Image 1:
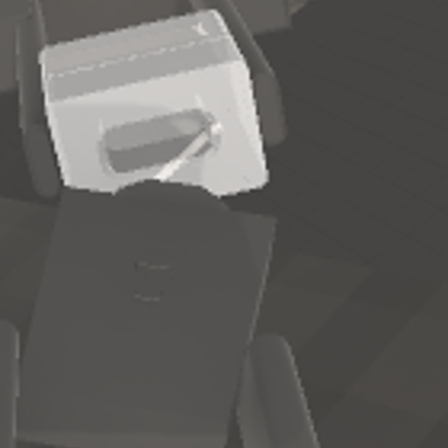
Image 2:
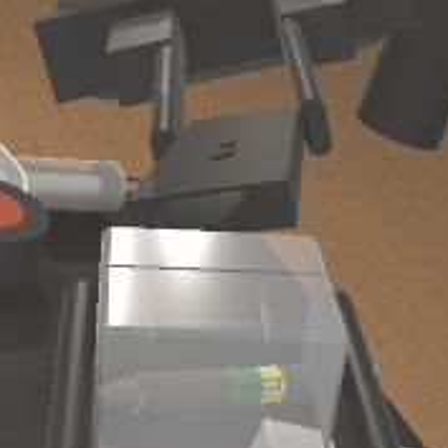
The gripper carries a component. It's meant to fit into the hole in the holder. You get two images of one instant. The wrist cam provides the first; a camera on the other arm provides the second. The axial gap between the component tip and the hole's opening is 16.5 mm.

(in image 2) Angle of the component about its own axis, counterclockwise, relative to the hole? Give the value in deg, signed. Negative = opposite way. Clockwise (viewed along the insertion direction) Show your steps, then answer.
Across its tip, its midline runs from x=170, y=241 to x=228, y=234
Matched to the hole, that would run from x=169, y=233 to x=228, y=243
So it's rolled about 17° clockwise
Answer: -17
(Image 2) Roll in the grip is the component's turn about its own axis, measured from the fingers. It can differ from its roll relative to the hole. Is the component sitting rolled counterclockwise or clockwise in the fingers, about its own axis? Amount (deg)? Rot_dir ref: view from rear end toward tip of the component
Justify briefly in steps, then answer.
Across its tip, its midline runs from x=170, y=241 to x=228, y=234
Square in the fingers, that would run from x=170, y=242 to x=228, y=234
So it's rolled about 0°
Answer: 0 deg
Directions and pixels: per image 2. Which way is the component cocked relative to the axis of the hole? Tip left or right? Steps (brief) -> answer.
Tip at x=199, y=238
30 mm back along its center line: x=232, y=163
If it were straight, that would be at x=190, y=157
The difference has a component of 41.7 px right
At about 5.91 px/mm, that's 41.7 / 5.91 = 7.1 mm
Its rear end leans asin(7.1 / 30) = 14° that way, so its tip points left
Answer: Left
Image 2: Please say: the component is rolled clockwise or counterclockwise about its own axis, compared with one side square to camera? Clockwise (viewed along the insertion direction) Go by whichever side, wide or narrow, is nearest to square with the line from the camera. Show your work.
Across its tip, its midline runs from x=170, y=241 to x=228, y=234
Square to the camera, that would run from x=171, y=226 to x=226, y=250
So it's rolled about 34° clockwise
Answer: Clockwise
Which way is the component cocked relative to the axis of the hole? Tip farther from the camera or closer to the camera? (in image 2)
Closer
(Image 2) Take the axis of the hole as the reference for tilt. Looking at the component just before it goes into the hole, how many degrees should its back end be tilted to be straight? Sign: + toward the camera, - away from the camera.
+3°
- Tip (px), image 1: x=174, y=195
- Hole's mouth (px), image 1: x=159, y=145
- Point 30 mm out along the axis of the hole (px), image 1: x=189, y=244
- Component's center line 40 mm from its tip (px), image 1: x=130, y=383
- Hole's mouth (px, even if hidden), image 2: x=205, y=296
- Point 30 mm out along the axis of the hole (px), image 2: x=194, y=198
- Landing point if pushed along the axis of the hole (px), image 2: x=205, y=296
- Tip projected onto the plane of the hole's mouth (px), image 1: x=159, y=144
